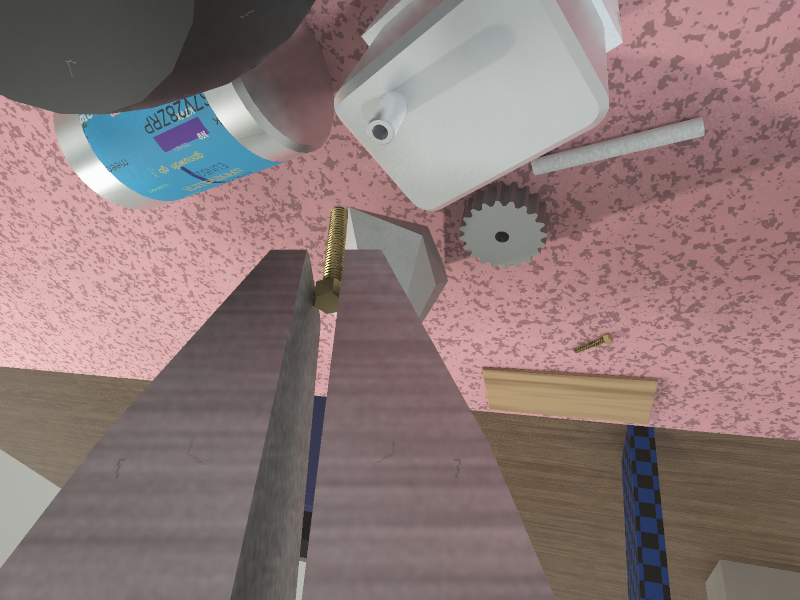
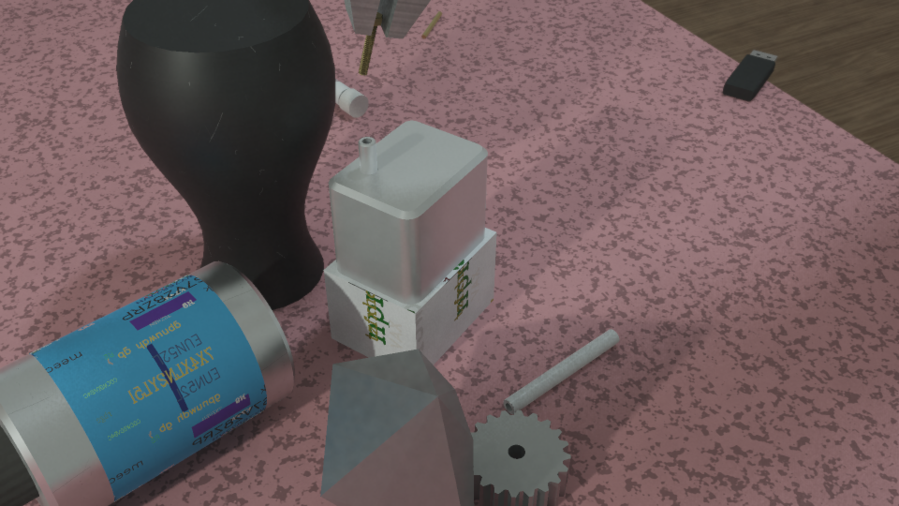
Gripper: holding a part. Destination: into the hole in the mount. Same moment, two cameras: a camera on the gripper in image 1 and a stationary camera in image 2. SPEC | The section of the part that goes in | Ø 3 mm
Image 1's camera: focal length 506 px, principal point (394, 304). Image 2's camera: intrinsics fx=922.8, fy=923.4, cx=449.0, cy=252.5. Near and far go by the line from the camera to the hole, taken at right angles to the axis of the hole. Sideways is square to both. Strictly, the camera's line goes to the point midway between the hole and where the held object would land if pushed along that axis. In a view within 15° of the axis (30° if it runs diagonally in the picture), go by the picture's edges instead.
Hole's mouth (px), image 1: (380, 132)
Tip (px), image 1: (339, 211)
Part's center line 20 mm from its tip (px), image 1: (329, 301)
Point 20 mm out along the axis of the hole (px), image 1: (350, 189)
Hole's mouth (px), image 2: (367, 141)
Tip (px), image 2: (362, 73)
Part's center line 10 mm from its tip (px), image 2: (368, 45)
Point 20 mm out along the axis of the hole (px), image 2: (363, 89)
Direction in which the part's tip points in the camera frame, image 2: [-0.24, 0.76, 0.60]
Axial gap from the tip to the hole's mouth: 26.0 mm
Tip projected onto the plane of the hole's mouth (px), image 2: (367, 141)
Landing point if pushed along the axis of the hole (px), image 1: (379, 134)
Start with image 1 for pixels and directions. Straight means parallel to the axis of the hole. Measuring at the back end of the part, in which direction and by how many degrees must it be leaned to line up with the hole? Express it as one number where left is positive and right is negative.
+13.3°
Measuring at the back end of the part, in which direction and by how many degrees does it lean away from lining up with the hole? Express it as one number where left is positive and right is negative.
-13.3°
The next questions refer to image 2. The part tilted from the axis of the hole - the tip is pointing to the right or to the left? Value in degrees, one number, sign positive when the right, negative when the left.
-14.2
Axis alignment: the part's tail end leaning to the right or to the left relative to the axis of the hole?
Right
